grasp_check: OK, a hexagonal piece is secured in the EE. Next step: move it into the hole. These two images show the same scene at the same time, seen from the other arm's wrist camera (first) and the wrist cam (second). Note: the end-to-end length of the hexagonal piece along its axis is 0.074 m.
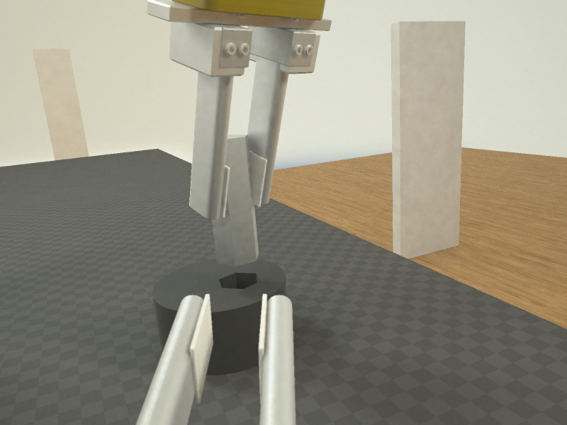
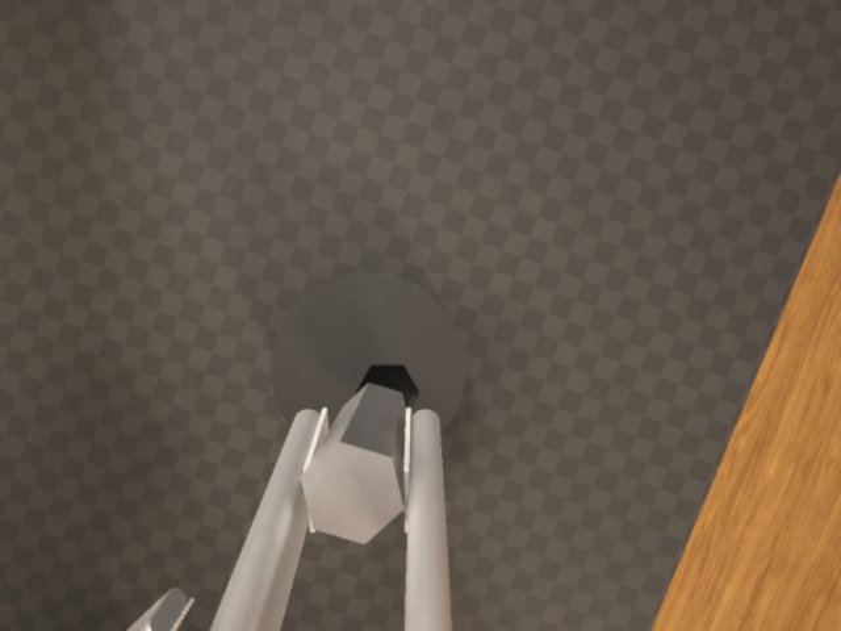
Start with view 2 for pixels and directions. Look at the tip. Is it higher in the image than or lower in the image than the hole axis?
Lower

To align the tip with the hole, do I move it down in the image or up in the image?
Up

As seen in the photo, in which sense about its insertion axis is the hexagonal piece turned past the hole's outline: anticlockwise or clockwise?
clockwise

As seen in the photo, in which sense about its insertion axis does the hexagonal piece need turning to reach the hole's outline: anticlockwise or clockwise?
anticlockwise

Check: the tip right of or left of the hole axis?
Left

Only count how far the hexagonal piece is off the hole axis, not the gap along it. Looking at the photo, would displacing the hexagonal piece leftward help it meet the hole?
No
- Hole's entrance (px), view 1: [239, 280]
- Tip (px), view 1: [238, 257]
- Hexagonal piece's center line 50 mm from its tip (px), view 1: [229, 178]
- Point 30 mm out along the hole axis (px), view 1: [234, 235]
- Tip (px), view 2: [376, 416]
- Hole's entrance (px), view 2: [387, 392]
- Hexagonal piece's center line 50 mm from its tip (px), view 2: [362, 460]
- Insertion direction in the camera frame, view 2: [0.00, -0.07, 1.00]
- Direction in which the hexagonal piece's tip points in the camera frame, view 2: [0.00, -0.07, 1.00]
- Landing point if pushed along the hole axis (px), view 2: [380, 405]
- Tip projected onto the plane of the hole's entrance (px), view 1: [241, 284]
